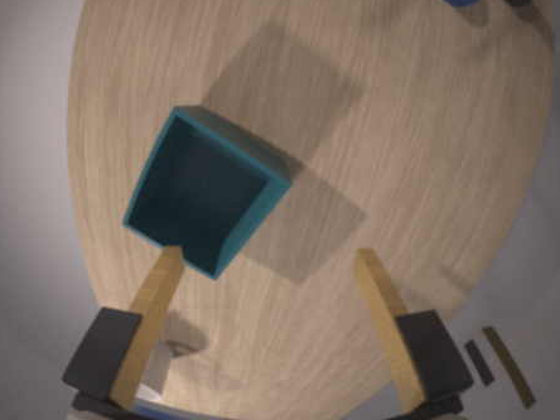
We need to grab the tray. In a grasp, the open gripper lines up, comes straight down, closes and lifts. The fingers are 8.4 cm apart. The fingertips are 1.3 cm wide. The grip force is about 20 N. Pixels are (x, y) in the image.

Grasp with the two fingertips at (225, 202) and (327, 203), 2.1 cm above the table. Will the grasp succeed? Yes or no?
Yes
